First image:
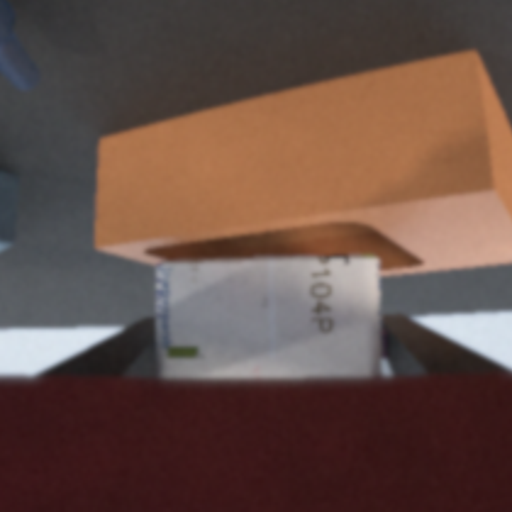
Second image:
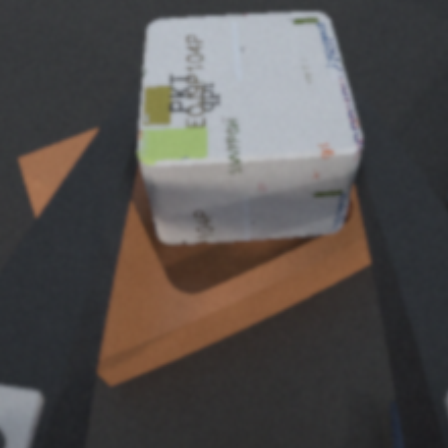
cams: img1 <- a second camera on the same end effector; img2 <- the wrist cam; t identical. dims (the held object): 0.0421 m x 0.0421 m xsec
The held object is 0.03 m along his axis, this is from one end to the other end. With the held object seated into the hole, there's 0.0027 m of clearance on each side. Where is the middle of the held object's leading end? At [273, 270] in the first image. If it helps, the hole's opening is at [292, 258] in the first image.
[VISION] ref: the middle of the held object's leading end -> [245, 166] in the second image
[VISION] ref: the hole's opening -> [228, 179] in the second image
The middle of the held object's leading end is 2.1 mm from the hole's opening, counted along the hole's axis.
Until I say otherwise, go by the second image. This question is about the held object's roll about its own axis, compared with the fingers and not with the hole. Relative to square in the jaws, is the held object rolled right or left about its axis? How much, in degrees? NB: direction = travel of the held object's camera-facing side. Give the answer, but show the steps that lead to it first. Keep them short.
Across its leading end, its midline runs from [162, 170] to [327, 160]
Square in the fingers, that would run from [162, 165] to [328, 165]
So it's rolled about 4° right
=> right, 4°
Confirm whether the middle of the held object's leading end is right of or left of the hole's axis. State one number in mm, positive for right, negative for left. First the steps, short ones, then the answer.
Leading end at [245, 166], hole at [228, 179]
Gap along the axis ≈ 2.1 mm
Pushed straight in, it lands at [245, 170]
Its miss has a component of 16.6 px right
Scale that way ≈ 4.08 px/mm
Offset = 16.6 / 4.08 = 4.1 mm
=> 4.1
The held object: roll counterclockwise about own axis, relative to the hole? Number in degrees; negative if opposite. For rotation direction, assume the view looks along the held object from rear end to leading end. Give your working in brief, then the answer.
Across its leading end, its midline runs from [162, 170] to [327, 160]
Matched to the hole, that would run from [168, 197] to [316, 136]
So it's rolled about 23° clockwise
=> -23
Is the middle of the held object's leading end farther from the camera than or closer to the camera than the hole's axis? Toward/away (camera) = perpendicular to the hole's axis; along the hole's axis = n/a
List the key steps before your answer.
The second image: leading end at [245, 166], hole at [228, 179]
The first image: leading end at [273, 270], hole at [292, 258]
Let g be the gap along the axis, d the offset away from the second image's camera, and s the offset to the right in the second image
s ≈ 4.1 mm
In the second image it looks 3.2 mm out along the axis: 0.53 g + 0.85 d - 0.02 s = 3.2
In the first image it looks 2.6 mm out along the axis: 0.98 g + 0.2 d = 2.6
Solving: g = 2.1 mm, d = 2.5 mm
=> farther
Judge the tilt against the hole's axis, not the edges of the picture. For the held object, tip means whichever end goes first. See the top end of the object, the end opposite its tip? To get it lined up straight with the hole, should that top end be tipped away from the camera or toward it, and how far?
Toward the camera, 4 degrees.
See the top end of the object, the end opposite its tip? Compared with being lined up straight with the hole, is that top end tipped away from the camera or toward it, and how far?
Away from the camera, 4 degrees.
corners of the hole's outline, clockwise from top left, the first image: [130, 250], [359, 218], [430, 265], [248, 284]
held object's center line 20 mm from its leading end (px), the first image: [274, 365]
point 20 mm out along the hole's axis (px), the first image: [293, 354]
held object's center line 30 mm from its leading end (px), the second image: [244, 78]
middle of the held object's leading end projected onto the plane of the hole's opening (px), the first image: [272, 261]
